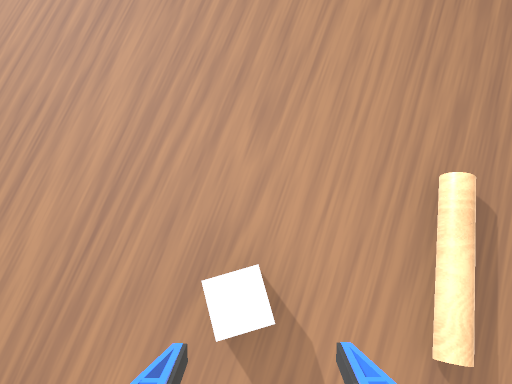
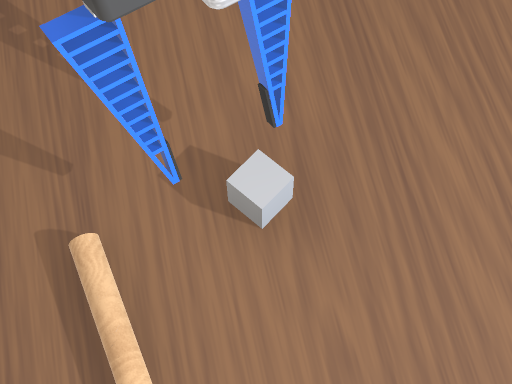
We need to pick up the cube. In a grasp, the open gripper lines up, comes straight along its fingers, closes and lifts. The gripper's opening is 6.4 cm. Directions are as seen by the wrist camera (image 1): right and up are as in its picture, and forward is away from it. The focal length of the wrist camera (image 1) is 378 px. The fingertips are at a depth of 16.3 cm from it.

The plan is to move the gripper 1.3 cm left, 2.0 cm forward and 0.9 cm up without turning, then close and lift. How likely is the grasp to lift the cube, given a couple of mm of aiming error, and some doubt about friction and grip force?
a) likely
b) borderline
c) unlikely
c

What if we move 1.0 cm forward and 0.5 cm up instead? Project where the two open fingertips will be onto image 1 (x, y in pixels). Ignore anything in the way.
(191, 333) and (331, 332)

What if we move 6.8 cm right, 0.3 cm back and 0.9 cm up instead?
(345, 333) and (497, 332)
